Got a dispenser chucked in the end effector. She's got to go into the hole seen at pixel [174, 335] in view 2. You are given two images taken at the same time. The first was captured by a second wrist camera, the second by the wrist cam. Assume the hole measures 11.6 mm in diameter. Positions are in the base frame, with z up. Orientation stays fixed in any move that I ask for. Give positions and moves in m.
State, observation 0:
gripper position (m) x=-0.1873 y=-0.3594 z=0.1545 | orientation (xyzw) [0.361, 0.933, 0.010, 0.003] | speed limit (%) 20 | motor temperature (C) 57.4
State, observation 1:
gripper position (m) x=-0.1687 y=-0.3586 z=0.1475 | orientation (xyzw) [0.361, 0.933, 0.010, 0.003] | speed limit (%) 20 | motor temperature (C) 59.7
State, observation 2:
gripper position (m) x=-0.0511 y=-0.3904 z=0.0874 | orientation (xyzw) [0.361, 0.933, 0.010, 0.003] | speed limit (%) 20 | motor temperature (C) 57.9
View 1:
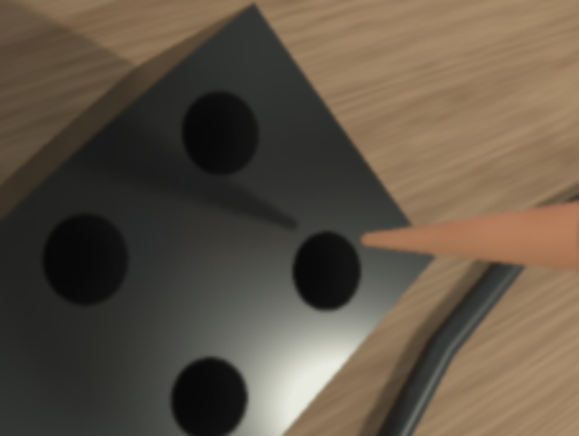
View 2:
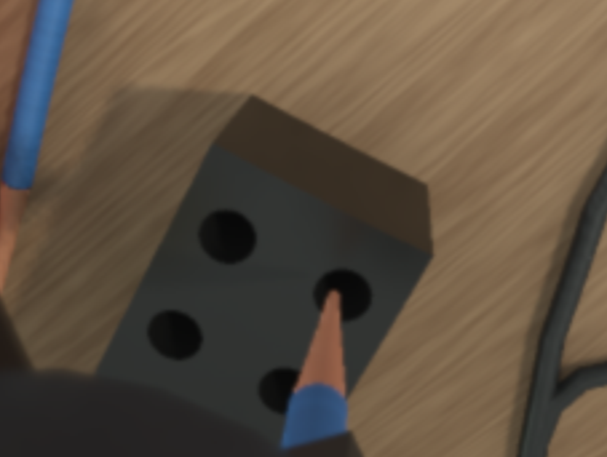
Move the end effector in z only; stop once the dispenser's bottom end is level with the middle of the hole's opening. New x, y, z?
x=-0.0511 y=-0.3904 z=0.0777
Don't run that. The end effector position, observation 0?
x=-0.1873 y=-0.3594 z=0.1545
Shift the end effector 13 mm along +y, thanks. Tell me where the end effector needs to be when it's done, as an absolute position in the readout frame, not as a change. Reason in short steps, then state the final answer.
Now at x=-0.0511 y=-0.3904 z=0.0874
Move by x=0.0000 y=0.0130 z=0.0000
x: -0.0511 + 0.0000 = -0.0511
y: -0.3904 + 0.0130 = -0.3774
z: 0.0874 + 0.0000 = 0.0874
Answer: x=-0.0511 y=-0.3774 z=0.0874
